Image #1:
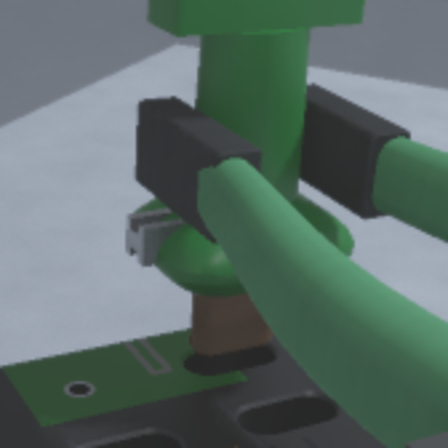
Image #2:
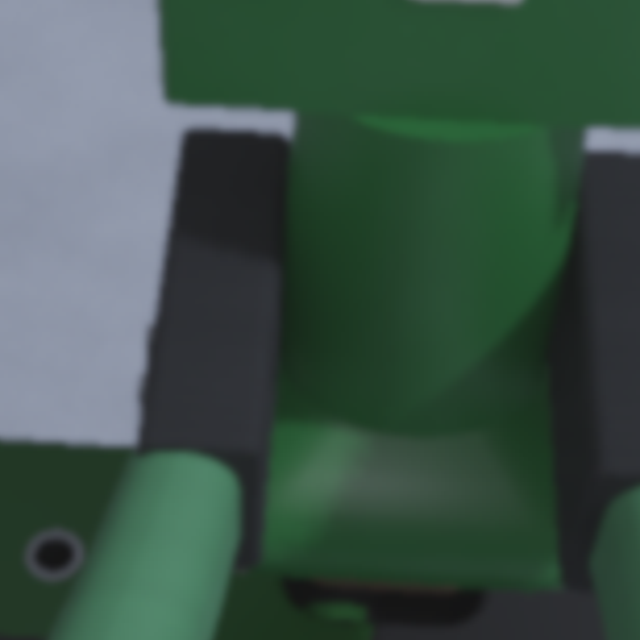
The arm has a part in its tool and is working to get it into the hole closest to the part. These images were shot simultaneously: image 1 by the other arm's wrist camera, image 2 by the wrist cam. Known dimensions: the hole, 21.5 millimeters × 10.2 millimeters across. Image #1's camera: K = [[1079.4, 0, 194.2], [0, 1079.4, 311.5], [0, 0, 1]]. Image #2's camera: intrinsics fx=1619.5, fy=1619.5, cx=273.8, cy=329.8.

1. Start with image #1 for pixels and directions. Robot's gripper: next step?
It's lined up and straight, so slide it straight in.
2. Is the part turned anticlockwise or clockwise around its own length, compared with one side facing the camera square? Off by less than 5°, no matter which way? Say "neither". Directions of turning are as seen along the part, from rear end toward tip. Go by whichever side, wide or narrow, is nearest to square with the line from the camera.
anticlockwise
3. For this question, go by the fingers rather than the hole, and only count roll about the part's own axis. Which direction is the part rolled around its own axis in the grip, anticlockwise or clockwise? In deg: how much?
0°
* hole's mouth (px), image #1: (230, 356)
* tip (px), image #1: (231, 341)
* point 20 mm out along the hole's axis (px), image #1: (236, 273)
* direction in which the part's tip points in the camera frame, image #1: [-0.05, 0.88, 0.47]
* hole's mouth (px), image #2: (383, 576)
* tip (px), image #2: (385, 557)
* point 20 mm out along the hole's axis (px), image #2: (396, 469)
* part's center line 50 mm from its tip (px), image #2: (426, 232)
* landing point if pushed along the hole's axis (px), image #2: (383, 576)
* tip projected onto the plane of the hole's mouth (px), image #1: (230, 356)
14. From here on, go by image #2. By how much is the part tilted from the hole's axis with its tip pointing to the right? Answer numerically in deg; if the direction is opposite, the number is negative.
0
